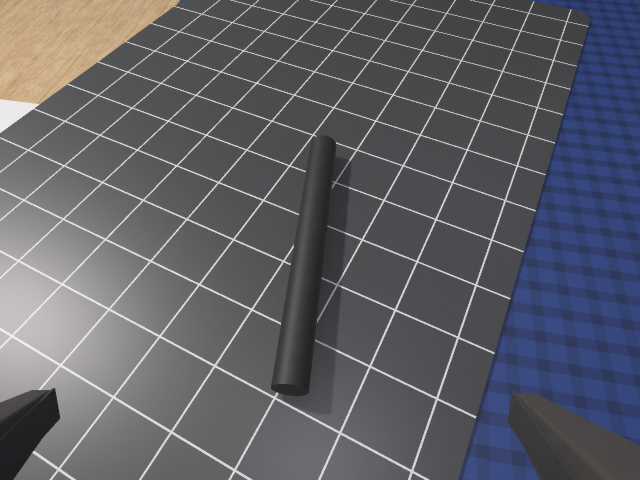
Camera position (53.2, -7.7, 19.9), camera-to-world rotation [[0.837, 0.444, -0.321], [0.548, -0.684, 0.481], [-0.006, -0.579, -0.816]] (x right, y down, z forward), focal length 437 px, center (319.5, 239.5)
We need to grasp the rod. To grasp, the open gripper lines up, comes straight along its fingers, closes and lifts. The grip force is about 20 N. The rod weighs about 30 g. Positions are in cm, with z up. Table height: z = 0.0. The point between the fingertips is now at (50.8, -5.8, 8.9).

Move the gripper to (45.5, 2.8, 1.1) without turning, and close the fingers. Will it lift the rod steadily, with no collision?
Yes

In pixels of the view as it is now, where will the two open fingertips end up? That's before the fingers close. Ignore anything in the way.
(204, 246) and (414, 246)

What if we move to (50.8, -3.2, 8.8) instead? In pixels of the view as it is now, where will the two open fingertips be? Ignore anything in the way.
(139, 323) and (539, 325)

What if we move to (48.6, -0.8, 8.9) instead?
(144, 227) and (494, 228)
